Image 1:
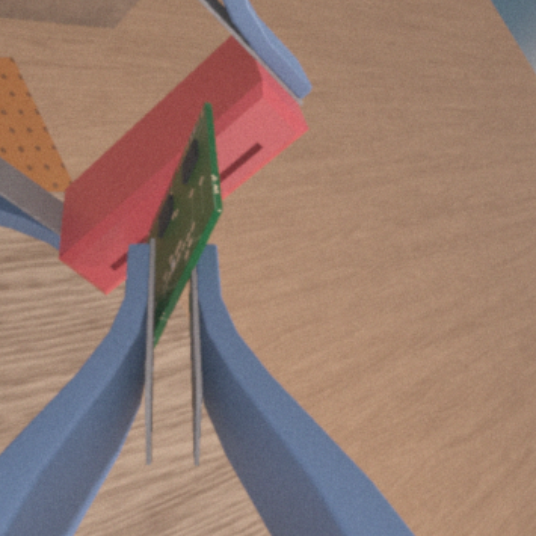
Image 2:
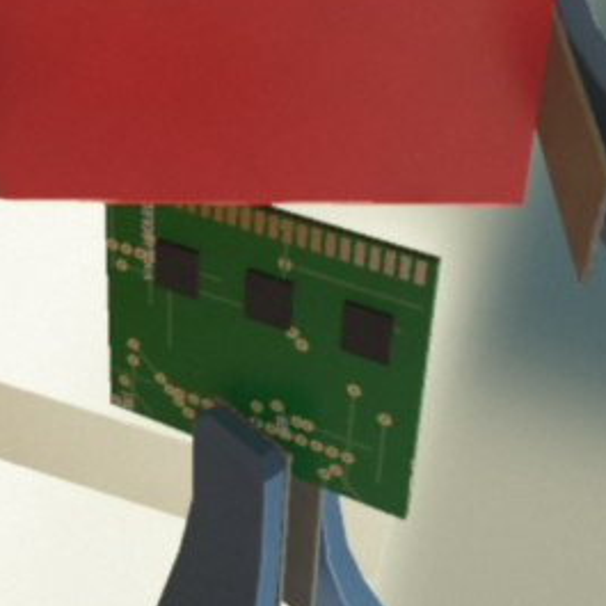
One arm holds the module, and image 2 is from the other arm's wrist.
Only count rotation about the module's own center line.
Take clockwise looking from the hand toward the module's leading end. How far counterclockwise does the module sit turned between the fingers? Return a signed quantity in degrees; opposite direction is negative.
-20.8

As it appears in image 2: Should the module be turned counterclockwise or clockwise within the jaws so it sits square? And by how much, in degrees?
20.8° clockwise

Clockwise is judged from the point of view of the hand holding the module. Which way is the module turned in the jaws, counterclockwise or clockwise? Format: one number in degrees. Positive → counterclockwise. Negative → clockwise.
-20.8

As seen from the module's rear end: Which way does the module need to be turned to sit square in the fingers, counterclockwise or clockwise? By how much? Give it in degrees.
20.8° counterclockwise
